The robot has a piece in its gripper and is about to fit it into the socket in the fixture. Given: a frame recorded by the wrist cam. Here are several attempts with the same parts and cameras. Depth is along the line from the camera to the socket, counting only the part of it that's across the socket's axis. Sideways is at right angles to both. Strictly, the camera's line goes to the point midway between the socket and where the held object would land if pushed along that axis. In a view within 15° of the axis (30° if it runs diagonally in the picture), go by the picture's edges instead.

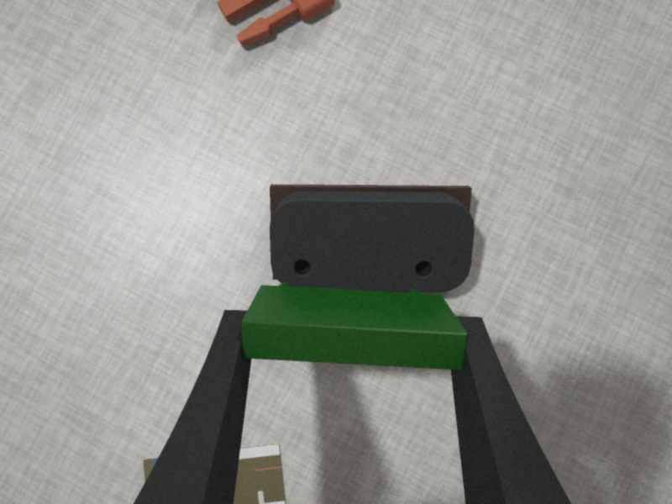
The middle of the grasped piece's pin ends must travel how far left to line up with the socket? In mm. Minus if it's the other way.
-5.5

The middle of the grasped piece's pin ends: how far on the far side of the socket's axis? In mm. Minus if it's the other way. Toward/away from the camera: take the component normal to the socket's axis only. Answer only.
4.2

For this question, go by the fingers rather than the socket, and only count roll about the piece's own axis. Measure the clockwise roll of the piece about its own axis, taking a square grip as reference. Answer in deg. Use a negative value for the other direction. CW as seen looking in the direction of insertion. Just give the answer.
2

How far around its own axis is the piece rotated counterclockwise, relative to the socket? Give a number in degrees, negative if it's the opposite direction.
-3
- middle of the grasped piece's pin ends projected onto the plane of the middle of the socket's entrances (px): (348, 280)

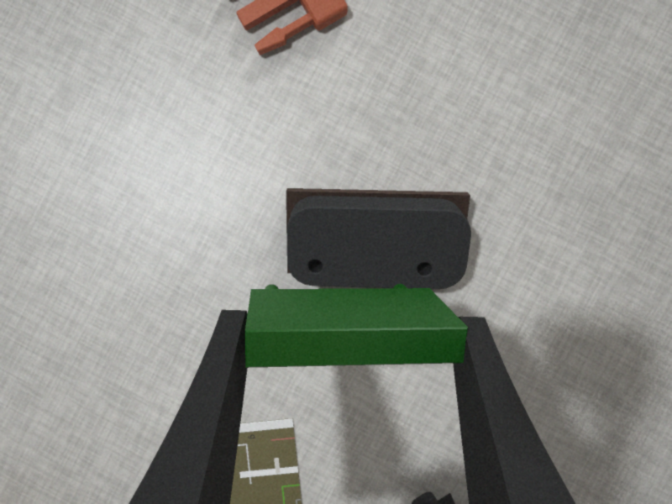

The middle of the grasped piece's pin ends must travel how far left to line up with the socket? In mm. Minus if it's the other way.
-13.0

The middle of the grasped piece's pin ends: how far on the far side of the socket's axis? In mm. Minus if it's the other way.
-6.4

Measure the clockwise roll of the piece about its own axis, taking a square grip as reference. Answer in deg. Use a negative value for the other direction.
1

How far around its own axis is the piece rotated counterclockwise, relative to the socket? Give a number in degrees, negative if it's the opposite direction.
-1
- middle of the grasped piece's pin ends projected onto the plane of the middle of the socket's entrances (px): (337, 255)

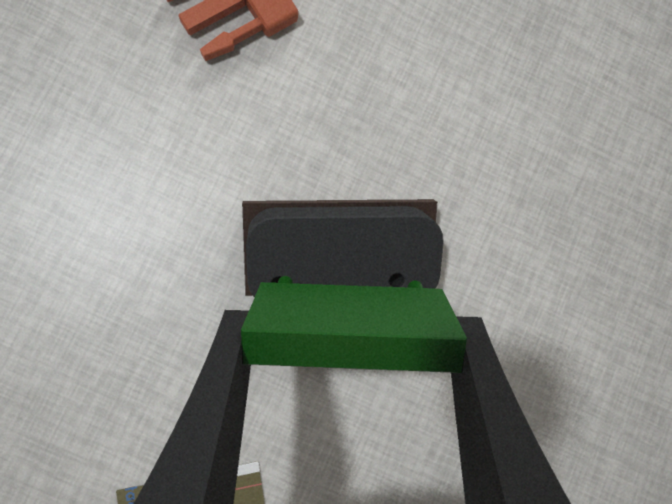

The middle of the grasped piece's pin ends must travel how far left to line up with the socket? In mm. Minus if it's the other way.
3.5

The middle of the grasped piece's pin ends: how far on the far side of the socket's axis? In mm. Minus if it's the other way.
-3.8

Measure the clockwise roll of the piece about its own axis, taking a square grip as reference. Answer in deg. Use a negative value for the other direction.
1

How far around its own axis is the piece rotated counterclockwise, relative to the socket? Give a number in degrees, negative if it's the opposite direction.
-1
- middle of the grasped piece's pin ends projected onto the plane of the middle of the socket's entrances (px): (344, 270)

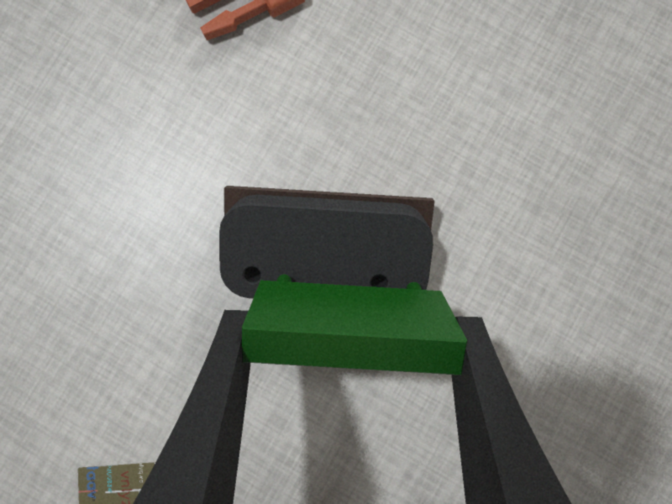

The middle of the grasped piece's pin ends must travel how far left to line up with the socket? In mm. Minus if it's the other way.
11.6

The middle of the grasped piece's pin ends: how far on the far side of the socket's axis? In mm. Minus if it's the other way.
0.5

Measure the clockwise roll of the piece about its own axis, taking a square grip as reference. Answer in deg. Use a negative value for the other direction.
2

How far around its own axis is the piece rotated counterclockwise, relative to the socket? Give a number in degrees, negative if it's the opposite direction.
0
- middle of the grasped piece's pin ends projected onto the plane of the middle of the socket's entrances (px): (348, 282)

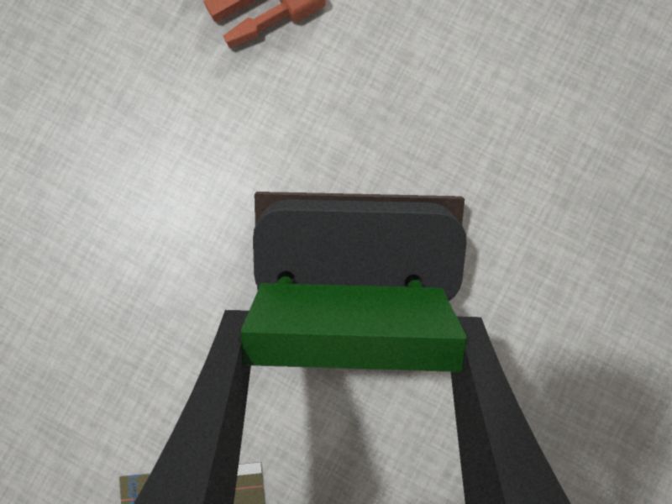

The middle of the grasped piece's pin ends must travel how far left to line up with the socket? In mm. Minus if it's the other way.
0.0

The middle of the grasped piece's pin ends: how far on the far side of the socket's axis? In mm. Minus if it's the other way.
0.0

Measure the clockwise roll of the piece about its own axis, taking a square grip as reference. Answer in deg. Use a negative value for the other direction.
0

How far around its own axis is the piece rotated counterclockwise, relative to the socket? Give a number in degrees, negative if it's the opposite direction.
0
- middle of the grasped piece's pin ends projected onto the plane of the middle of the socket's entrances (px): (349, 281)

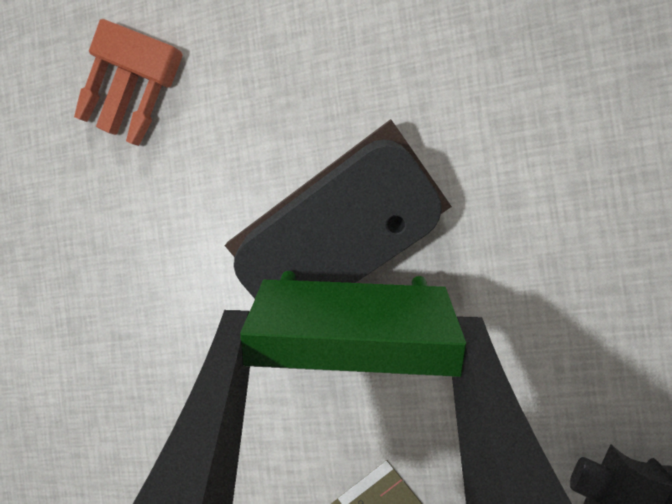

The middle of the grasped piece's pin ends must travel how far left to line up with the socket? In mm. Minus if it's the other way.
3.7

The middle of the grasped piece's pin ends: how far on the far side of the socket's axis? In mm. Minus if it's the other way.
5.7

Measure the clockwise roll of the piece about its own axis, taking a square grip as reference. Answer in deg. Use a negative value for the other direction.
0

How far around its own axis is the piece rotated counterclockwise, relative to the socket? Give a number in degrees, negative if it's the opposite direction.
-38
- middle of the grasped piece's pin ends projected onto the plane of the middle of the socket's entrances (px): (353, 277)

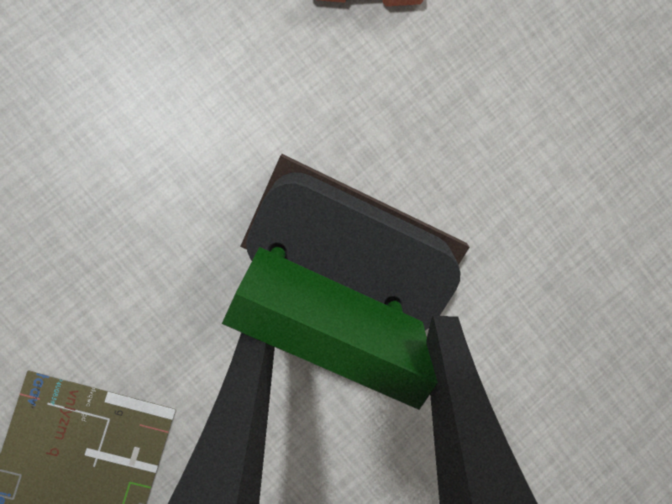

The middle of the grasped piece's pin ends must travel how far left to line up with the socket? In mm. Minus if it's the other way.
0.4

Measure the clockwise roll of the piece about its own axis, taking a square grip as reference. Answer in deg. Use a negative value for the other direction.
25

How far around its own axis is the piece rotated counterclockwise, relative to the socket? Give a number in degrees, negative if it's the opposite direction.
0
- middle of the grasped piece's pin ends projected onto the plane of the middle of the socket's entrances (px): (337, 278)

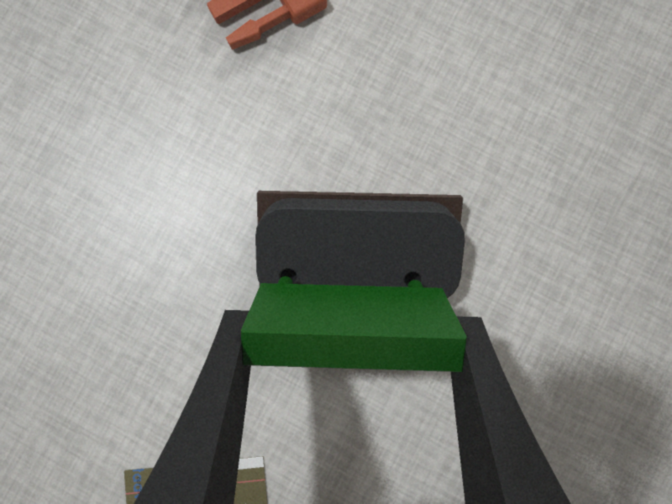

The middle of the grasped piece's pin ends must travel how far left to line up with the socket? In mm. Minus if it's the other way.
-0.3

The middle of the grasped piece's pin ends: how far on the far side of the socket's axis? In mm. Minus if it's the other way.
-0.3

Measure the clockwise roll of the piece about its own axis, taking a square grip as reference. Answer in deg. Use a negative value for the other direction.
0

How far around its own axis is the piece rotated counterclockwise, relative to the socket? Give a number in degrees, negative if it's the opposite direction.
0
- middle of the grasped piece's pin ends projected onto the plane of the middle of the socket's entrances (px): (349, 277)
